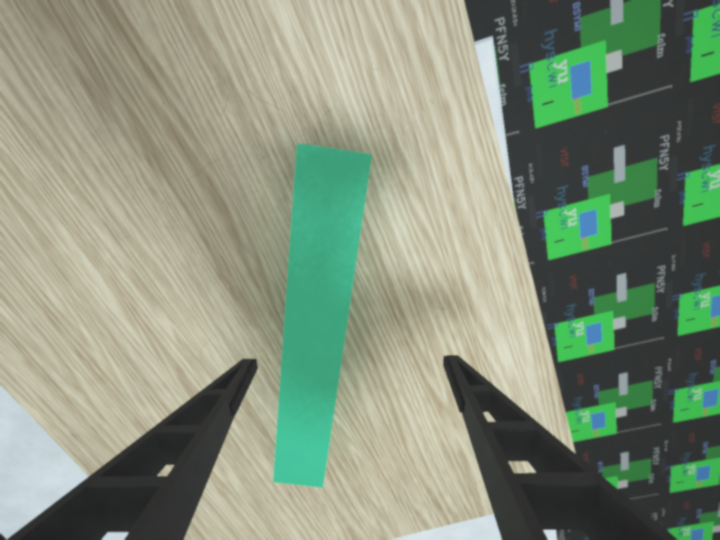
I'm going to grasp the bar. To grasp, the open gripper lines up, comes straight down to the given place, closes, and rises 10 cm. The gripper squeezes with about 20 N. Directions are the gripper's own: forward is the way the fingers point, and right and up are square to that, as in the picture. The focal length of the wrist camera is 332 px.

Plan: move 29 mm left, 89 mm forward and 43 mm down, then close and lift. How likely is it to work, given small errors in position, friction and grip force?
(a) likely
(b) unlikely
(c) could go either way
a
